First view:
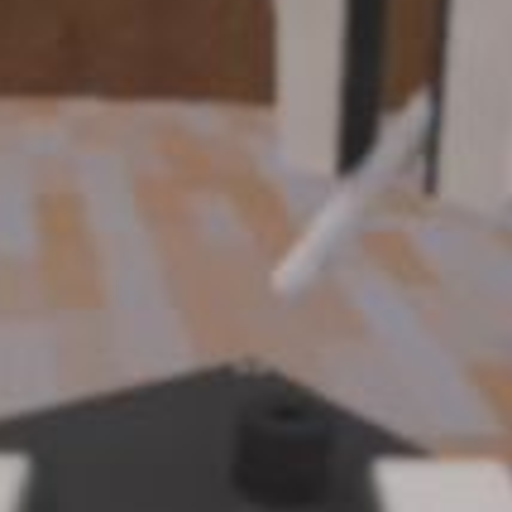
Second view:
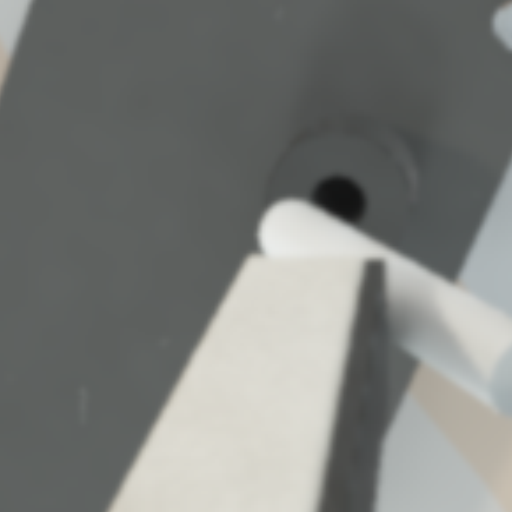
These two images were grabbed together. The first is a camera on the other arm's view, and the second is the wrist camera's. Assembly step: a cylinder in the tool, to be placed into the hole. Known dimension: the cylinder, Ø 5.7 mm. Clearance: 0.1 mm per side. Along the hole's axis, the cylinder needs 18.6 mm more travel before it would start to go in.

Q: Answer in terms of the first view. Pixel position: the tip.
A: (289, 287)
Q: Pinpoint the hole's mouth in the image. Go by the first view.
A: (288, 412)
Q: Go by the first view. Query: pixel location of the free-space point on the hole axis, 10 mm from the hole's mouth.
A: (294, 350)
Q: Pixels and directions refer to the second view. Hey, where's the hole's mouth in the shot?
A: (337, 203)
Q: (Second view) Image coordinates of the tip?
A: (289, 231)
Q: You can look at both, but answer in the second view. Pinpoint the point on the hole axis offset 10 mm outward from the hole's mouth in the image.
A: (327, 226)
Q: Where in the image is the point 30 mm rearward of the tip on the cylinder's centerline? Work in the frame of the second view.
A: (470, 342)
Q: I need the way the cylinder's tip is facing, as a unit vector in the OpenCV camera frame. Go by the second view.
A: [-0.53, -0.32, 0.78]
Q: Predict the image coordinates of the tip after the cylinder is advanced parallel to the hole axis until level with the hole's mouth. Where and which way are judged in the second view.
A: (314, 189)
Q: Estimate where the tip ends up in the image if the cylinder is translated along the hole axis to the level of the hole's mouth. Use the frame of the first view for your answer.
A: (278, 405)
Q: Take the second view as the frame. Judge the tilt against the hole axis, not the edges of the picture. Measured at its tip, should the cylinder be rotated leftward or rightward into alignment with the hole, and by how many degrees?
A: Rightward, 32°
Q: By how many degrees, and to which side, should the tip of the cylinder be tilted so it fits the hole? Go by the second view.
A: 32° to the right
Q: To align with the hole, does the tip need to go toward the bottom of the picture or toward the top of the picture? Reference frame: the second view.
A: Down
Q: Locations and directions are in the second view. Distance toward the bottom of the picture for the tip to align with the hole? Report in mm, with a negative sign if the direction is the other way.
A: 1.5
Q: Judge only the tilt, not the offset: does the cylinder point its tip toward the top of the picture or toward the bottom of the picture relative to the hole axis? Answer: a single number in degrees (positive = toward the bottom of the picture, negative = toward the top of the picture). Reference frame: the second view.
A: -4
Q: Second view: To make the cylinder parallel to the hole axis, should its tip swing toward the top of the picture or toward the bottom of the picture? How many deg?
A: Down, 4°
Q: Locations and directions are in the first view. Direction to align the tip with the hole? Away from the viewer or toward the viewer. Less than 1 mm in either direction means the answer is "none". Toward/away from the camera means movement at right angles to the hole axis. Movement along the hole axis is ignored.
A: Toward
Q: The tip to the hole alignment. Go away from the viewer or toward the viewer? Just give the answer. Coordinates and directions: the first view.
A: Toward
